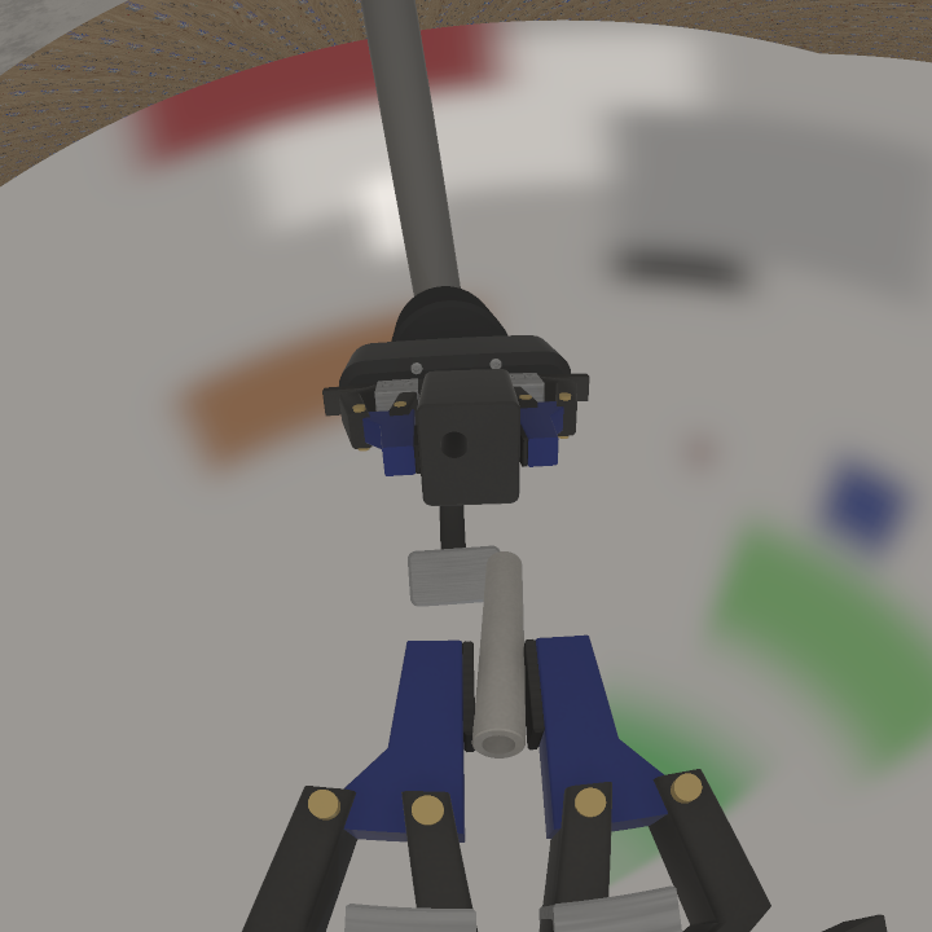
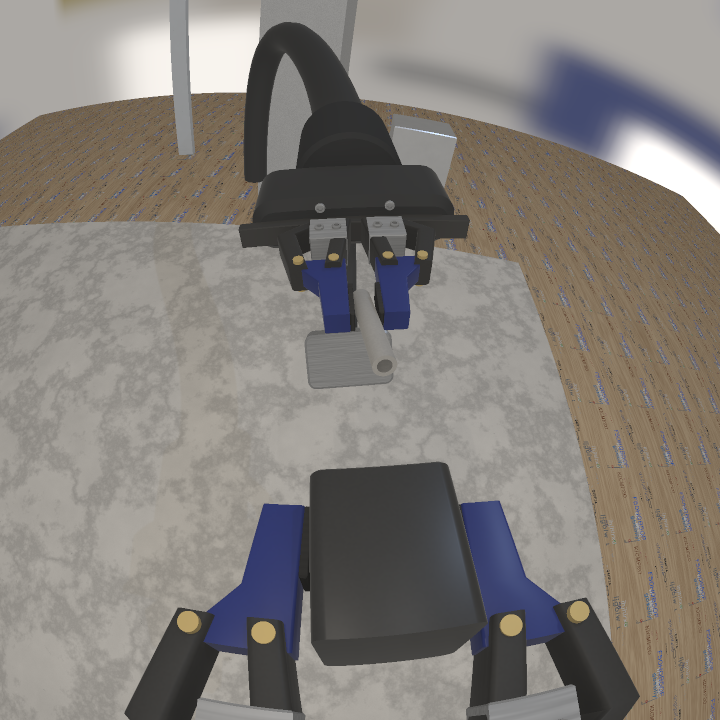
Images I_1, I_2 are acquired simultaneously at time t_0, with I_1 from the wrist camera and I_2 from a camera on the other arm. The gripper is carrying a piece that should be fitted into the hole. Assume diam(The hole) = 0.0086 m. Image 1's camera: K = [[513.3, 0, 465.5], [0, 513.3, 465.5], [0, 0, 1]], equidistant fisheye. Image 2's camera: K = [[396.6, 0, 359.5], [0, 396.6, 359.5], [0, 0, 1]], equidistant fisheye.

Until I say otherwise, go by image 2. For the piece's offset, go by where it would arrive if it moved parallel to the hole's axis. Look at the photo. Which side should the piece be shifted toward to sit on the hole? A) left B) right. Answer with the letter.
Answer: A
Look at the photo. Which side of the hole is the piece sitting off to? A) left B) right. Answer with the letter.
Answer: B
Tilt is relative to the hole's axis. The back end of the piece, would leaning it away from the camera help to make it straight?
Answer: No
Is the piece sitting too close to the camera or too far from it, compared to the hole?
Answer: Too close
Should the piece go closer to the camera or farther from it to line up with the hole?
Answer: Farther
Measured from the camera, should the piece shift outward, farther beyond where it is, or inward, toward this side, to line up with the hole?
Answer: Outward
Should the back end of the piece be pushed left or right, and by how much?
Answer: Right, 5°
